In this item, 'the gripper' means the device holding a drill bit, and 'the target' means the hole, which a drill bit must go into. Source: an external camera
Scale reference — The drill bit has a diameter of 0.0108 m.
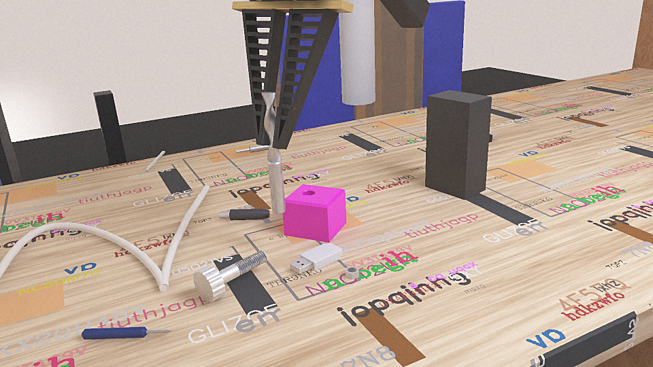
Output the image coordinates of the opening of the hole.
(308, 192)

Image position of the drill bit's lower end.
(279, 211)

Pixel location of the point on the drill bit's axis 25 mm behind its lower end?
(276, 182)

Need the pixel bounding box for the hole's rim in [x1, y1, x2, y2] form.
[302, 190, 315, 195]

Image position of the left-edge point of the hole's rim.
(302, 193)

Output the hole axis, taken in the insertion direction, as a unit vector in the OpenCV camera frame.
[0.05, 0.93, 0.37]

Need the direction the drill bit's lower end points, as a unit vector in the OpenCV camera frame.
[0.05, 0.93, 0.37]

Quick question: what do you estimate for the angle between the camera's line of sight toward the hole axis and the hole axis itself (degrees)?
67.2

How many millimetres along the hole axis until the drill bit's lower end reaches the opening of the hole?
0 mm

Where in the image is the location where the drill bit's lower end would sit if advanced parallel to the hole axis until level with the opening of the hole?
(279, 212)

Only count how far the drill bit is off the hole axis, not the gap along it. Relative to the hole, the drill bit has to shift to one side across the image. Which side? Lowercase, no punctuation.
right

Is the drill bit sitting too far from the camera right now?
No

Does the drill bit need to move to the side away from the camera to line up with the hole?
Yes

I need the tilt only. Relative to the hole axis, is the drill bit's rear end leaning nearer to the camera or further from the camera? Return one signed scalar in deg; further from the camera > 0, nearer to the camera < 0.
0.0
